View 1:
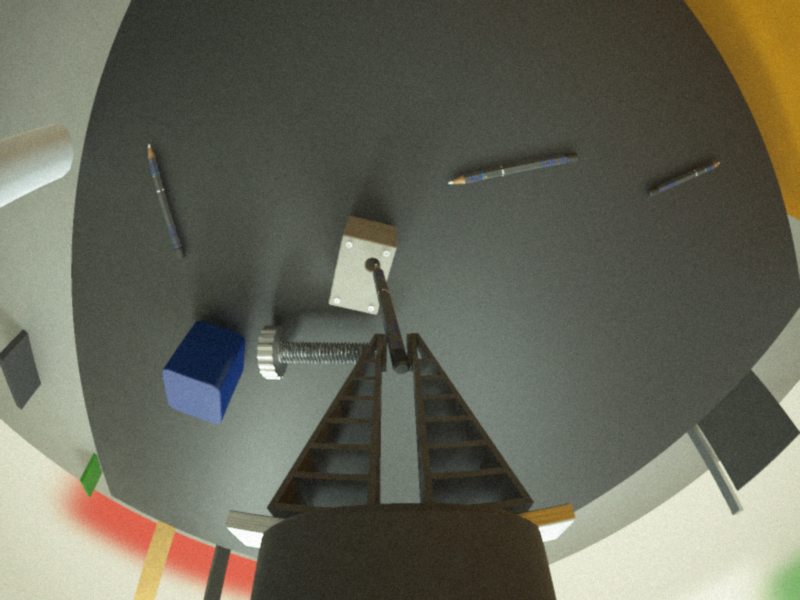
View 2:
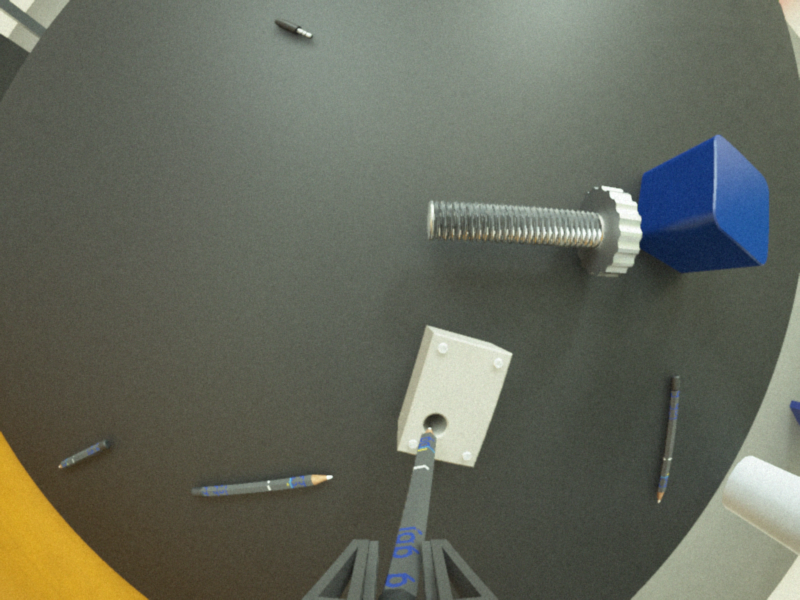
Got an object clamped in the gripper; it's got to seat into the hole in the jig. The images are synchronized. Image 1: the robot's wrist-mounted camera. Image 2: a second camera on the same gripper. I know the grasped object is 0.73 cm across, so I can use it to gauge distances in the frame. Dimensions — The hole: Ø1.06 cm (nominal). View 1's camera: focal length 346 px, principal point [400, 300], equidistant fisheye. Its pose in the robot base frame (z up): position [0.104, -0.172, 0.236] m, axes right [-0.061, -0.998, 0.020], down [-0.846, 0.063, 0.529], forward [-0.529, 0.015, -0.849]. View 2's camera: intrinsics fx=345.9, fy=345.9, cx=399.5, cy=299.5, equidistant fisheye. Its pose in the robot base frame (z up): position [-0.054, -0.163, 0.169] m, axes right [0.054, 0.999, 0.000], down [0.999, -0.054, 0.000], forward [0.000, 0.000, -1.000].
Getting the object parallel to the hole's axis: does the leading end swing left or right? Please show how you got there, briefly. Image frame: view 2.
Leading end at [429, 428]
50 mm back along its center line: [419, 488]
If it were straight, that would be at [443, 486]
The difference has a component of 23.6 px left
At about 3.33 px/mm, that's 23.6 / 3.33 = 7.1 mm
Its tail end leans asin(7.1 / 50) = 8° that way, so its leading end points right
So: Left
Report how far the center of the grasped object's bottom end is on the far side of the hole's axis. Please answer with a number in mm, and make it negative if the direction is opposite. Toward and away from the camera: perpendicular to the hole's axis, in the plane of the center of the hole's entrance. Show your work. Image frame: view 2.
View 2: leading end at [429, 428], hole at [435, 425]
View 1: leading end at [376, 264], hole at [372, 264]
Let g be the gap along the axis, d the offset away from view 2's camera, and s the offset to the right in view 2
s ≈ -2.7 mm
In view 2 it looks 0.7 mm out along the axis: 0.37 g + 0.93 d + 0.02 s = 0.7
In view 1 it looks -0.4 mm out along the axis: 0.44 g - 0.83 d + 0.35 s = -0.4
Solving: g = 1.6 mm, d = 0.2 mm
So: +0.2
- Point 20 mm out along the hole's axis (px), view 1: [370, 278]
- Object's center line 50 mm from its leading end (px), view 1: [385, 302]
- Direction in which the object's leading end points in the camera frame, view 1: [-0.16, -0.51, 0.85]
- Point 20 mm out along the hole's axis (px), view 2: [440, 443]
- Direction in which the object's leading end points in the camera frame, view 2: [0.14, -0.02, 0.99]
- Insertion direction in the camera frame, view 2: [0.00, 0.00, 1.00]
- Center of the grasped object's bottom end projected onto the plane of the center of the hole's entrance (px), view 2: [429, 427]
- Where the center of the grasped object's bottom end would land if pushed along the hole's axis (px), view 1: [376, 263]
